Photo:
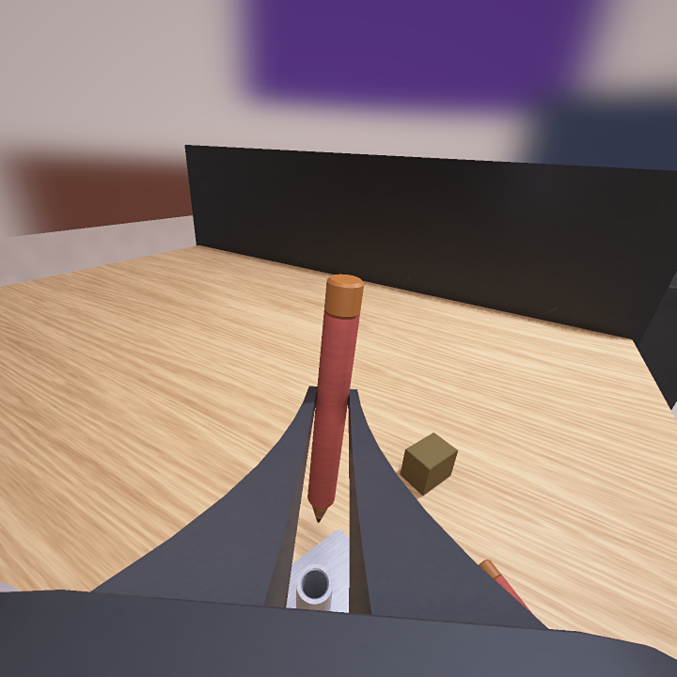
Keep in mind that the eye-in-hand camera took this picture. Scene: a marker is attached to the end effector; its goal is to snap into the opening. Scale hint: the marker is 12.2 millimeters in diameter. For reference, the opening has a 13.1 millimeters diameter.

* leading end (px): (318, 521)
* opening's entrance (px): (314, 583)
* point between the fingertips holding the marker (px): (332, 393)
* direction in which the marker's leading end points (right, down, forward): [-0.09, 0.90, 0.43]
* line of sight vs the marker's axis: 36.0 degrees
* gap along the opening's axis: 40.8 mm
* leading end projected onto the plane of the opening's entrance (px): (315, 572)
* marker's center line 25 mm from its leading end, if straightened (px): (320, 484)
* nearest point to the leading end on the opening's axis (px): (317, 531)
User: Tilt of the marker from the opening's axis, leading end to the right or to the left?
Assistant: left
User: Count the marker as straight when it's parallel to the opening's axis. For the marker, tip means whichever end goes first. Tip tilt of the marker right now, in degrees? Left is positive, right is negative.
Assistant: +2.0°
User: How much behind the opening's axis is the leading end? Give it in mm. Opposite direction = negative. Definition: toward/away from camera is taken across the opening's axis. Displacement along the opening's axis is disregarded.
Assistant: 4.9
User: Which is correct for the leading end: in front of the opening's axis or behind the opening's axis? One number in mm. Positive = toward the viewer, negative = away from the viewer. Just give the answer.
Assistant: -4.9
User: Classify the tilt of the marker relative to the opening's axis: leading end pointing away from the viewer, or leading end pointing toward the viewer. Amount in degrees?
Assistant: 1.0 degrees toward
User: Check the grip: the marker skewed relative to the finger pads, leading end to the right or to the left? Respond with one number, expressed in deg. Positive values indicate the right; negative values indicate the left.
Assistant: -2.0
